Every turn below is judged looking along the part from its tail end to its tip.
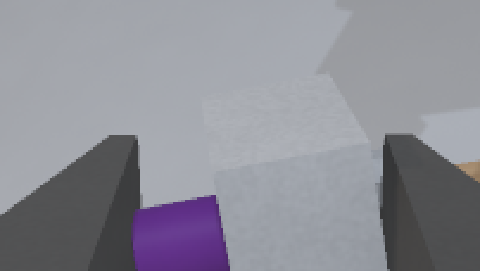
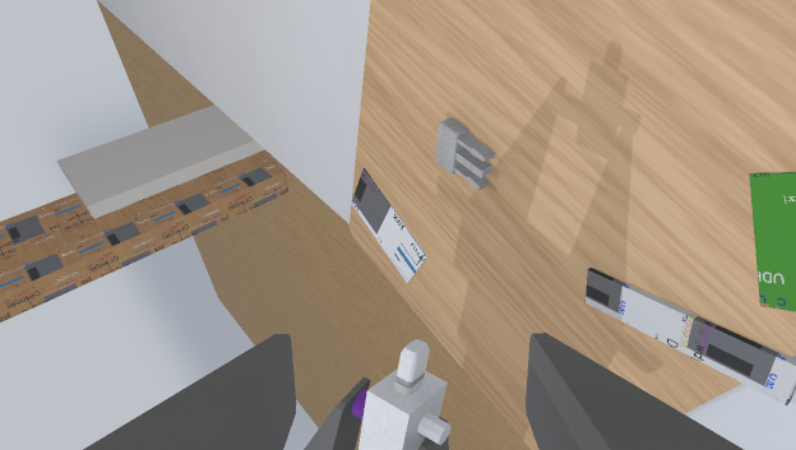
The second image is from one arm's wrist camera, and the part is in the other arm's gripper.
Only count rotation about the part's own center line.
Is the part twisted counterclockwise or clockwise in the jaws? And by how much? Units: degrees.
9 degrees counterclockwise
